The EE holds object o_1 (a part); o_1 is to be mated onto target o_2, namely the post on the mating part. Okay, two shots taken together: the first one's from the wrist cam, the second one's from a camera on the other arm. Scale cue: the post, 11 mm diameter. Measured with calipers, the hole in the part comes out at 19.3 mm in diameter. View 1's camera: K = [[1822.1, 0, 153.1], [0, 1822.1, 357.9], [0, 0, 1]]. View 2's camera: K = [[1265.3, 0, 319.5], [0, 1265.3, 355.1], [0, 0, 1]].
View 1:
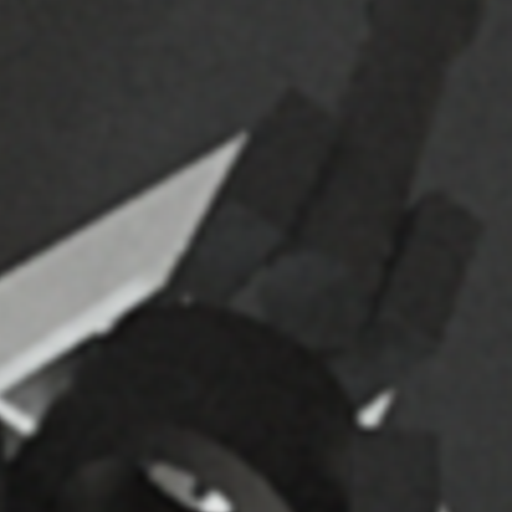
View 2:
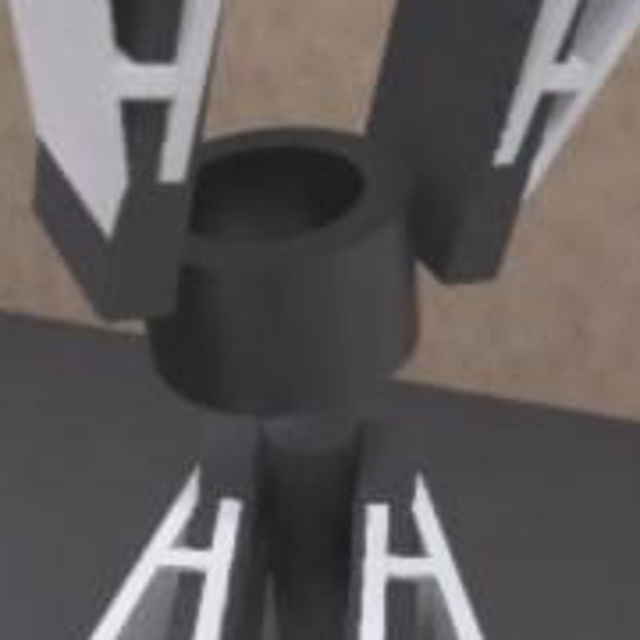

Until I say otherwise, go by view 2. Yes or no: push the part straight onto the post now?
No. Swing the part's tail end 5° right and 3° away from the camera, pivoting on its leading end. Move the part 6.4 mm away from the camera. Then slide it straight on.
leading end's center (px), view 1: (219, 433)
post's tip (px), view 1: (313, 301)
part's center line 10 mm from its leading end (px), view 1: (180, 500)
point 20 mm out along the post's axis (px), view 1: (265, 425)
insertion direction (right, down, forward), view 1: [0.27, -0.56, 0.78]
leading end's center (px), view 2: (286, 334)
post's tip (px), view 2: (311, 424)
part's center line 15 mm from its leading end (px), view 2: (269, 208)
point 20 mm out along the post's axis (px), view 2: (307, 272)
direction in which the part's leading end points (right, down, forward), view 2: [0.10, 0.81, 0.58]
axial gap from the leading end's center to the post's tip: 16.3 mm
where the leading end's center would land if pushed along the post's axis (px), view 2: (290, 458)
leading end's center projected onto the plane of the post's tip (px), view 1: (260, 333)
